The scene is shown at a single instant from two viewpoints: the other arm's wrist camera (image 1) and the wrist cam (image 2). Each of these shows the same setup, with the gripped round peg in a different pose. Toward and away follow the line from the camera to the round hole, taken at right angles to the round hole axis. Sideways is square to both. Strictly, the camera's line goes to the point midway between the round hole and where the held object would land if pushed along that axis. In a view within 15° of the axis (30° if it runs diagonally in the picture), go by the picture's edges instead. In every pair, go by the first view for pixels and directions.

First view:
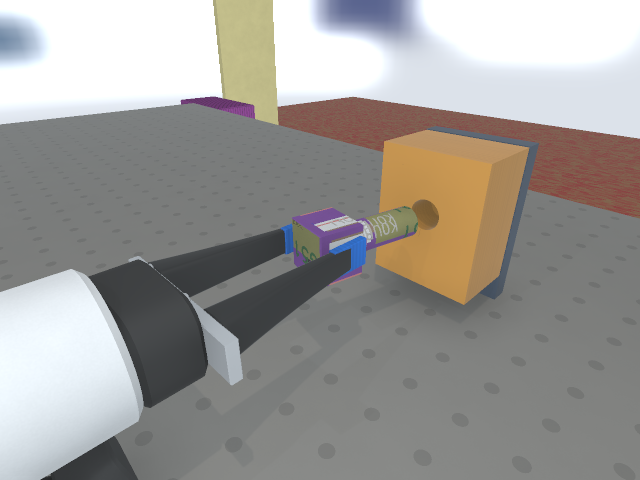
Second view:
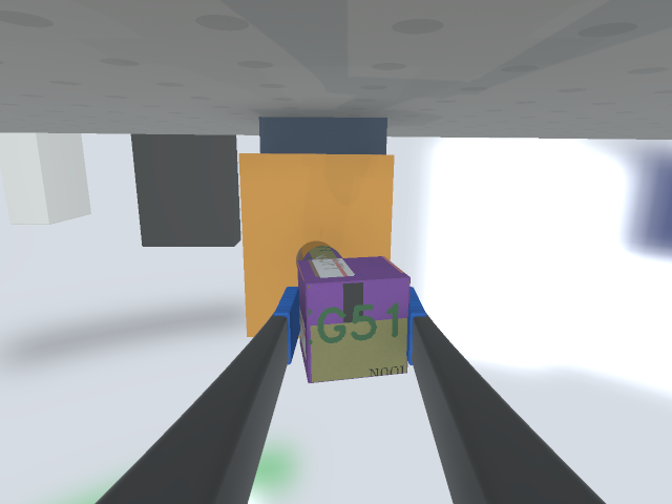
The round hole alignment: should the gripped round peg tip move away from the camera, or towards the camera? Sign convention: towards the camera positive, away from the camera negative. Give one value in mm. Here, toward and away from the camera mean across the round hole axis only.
4
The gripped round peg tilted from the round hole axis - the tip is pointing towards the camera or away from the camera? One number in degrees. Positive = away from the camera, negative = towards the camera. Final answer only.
-10
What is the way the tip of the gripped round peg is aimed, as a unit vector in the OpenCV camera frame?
[0.85, -0.25, 0.46]

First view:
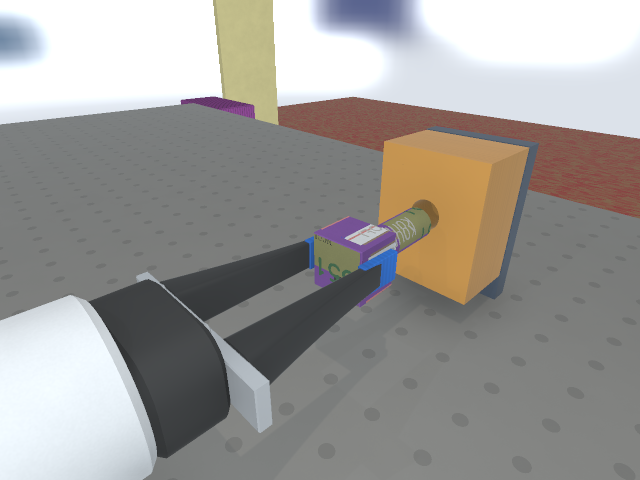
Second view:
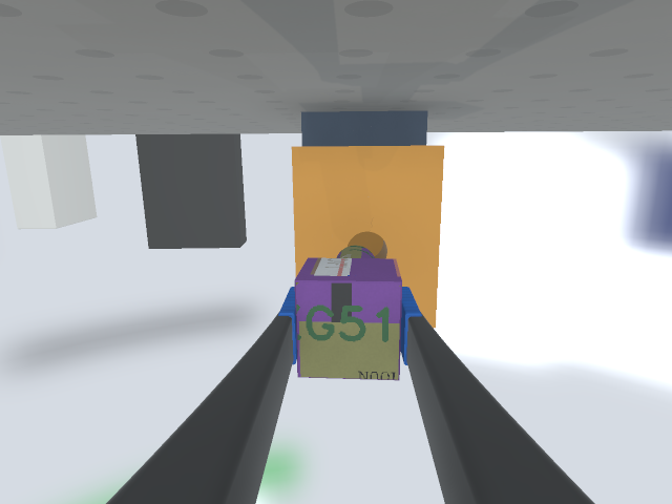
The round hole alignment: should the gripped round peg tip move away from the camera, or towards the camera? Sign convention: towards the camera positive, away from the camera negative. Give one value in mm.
-6
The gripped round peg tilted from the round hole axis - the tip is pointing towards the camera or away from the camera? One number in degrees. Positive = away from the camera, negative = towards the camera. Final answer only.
2
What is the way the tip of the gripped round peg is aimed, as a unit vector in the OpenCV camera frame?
[0.69, -0.34, 0.64]

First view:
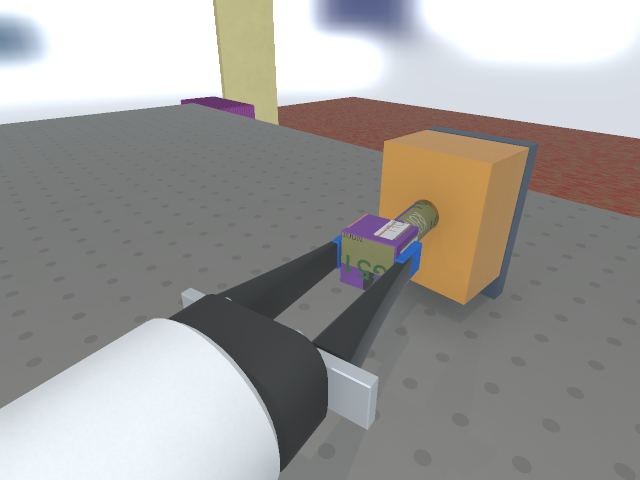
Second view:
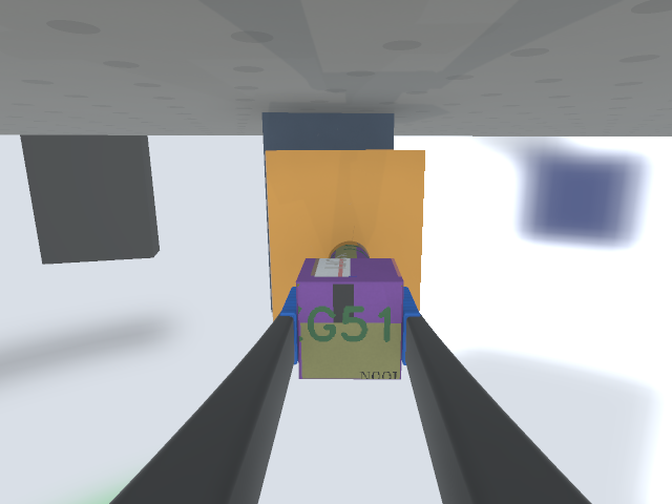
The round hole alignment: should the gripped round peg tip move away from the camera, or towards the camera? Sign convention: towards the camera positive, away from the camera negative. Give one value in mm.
0
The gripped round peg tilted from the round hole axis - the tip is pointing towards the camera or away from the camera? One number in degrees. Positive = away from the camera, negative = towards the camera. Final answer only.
9
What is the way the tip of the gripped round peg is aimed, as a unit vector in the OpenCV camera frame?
[0.57, -0.37, 0.74]

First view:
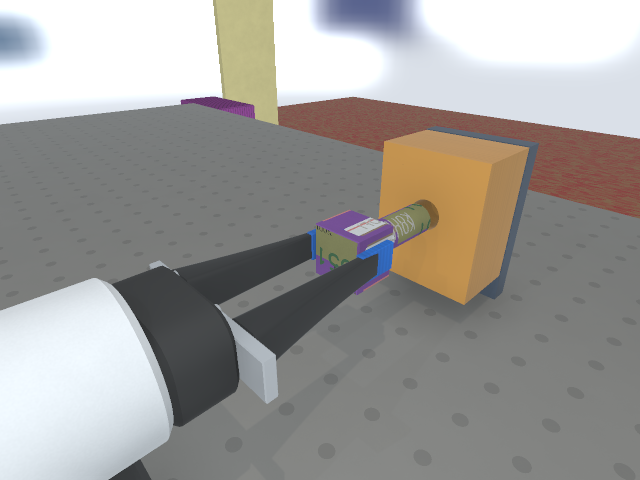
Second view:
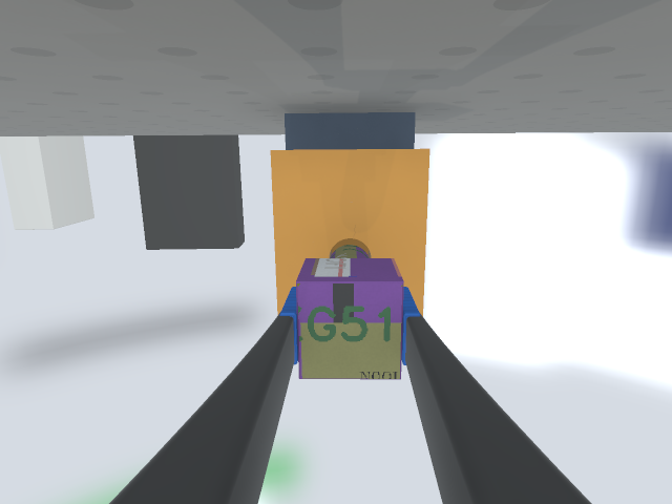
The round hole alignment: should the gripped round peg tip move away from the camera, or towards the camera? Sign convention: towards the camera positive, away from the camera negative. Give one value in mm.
0
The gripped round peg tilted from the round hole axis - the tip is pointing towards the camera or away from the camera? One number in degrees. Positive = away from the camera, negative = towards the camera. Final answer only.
0
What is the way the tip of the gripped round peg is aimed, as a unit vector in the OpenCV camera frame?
[0.72, -0.32, 0.61]

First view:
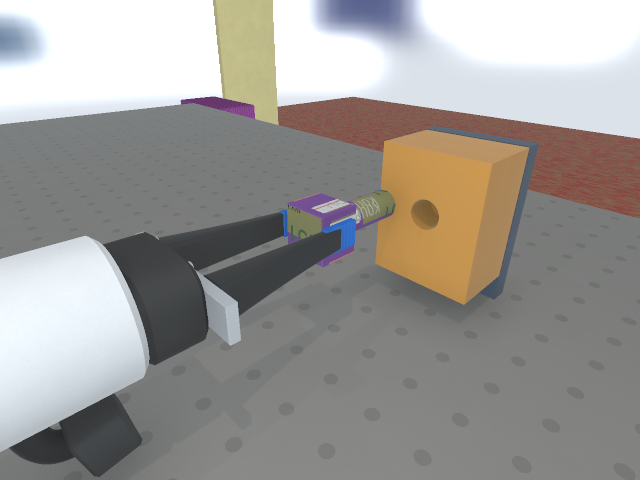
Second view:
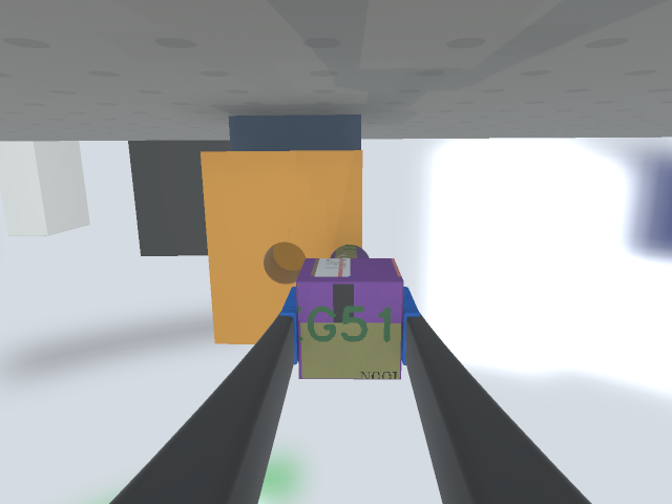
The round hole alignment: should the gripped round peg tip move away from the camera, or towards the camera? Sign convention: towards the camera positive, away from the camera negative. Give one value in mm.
26
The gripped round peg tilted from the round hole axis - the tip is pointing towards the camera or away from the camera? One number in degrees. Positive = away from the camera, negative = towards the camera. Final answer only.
1
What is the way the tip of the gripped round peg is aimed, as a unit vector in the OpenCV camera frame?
[0.72, -0.30, 0.62]
